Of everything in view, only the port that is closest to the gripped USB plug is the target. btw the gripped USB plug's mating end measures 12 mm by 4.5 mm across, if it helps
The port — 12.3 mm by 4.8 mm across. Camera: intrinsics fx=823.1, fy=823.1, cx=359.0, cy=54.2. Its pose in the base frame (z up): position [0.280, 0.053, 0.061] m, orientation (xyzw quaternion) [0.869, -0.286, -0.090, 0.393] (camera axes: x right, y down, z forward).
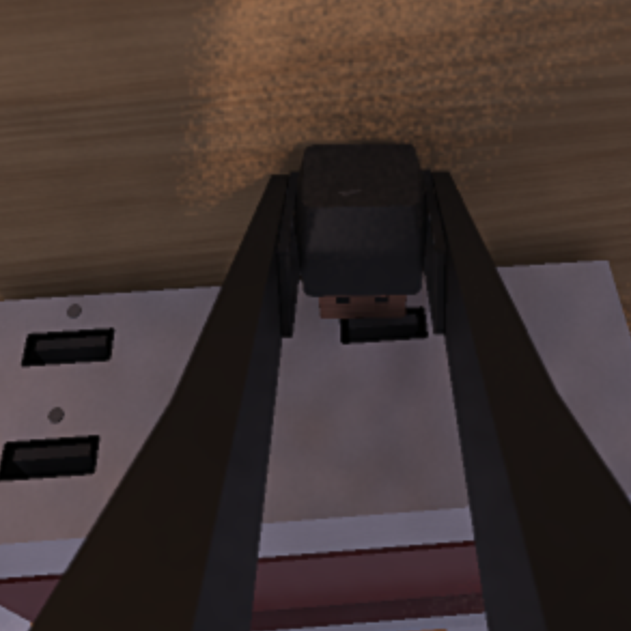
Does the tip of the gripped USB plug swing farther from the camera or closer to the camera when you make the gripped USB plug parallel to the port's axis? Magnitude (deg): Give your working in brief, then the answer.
If it were straight, the gripped USB plug would be seen about 26° from end-on
It's seen about 26° from end-on
Its rear end leans 26 - 26 = 0°
Answer: 0°
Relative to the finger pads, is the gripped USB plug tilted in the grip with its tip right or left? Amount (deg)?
0°
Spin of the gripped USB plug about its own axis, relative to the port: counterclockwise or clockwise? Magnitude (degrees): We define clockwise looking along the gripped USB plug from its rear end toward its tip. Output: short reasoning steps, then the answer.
Across its tip, its midline runs from (320, 304) to (404, 302)
Matched to the port, that would run from (320, 306) to (404, 300)
So it's rolled about 3° clockwise
Answer: 3° clockwise
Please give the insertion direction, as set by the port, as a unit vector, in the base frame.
[-0.56, -0.83, 0.00]
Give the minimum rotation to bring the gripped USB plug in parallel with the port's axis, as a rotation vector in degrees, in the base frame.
[0, 0, 0]
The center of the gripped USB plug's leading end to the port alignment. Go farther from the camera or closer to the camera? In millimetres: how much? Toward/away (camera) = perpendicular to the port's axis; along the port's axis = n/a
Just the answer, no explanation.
2.6 mm closer
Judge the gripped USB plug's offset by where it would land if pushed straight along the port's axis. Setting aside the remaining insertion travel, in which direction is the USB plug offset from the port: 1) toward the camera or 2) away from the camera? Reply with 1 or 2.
2
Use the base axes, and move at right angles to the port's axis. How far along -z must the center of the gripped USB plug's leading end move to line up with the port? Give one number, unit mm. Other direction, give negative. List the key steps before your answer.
Move right ≈ 3.0 mm, along [0.83, -0.56, 0.08]
Move farther from the camera ≈ -2.6 mm, along [0.07, -0.05, -1.00]
z: 3.0 × 0.08 + -2.6 × -1.0 = 2.8 mm
Answer: -2.8
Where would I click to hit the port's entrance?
(383, 325)
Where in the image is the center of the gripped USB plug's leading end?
(362, 303)
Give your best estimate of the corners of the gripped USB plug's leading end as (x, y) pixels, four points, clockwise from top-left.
(320, 289), (403, 288), (405, 318), (320, 319)
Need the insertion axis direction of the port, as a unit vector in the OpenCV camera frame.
[0.01, 0.68, 0.74]
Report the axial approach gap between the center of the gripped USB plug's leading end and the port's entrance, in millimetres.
1.1
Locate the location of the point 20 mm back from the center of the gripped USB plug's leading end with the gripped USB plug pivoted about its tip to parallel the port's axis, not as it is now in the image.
(361, 231)
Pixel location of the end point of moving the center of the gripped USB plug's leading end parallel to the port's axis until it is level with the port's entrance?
(362, 307)
